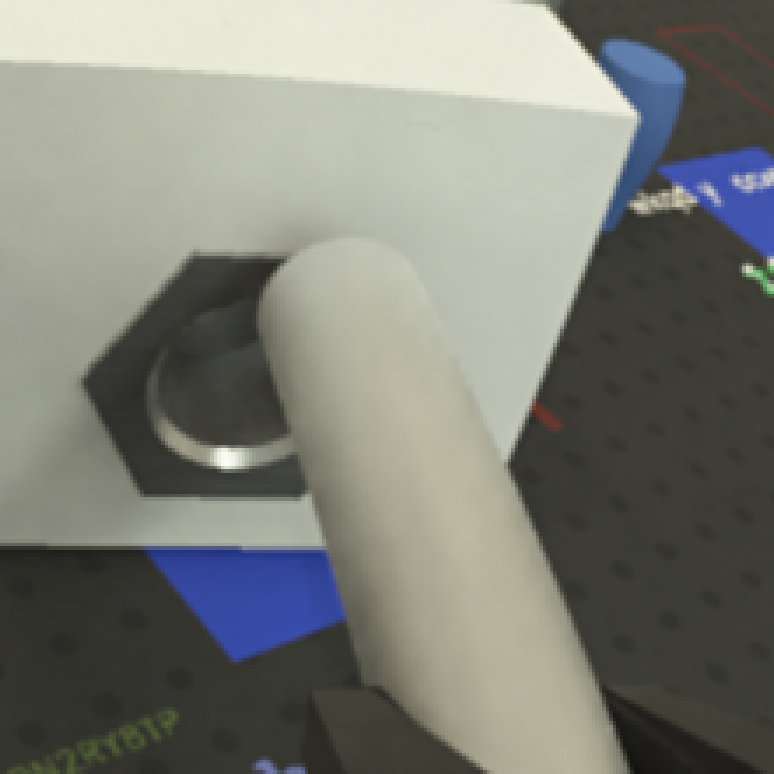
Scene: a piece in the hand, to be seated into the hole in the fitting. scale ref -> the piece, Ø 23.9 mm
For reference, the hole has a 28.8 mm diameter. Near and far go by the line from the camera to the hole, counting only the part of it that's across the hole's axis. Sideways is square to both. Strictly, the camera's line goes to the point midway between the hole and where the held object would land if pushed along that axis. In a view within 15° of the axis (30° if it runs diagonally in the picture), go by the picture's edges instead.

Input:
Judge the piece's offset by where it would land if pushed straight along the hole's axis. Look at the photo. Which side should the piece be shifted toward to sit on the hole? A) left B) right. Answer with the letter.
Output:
A
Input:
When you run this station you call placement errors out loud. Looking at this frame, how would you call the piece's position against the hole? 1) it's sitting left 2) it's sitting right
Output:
2
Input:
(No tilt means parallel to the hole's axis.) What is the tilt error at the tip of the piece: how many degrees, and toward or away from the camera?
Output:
4° away from the camera
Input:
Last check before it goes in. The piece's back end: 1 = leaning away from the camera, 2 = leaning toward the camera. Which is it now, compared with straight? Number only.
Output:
2
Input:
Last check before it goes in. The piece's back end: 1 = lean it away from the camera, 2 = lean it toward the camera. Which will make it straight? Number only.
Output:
1
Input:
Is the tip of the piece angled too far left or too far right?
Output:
Too far right
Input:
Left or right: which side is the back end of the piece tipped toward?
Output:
Left
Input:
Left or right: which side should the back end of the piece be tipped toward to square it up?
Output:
Right
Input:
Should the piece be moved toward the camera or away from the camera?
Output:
away from the camera
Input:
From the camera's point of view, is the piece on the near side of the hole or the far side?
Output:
The near side.
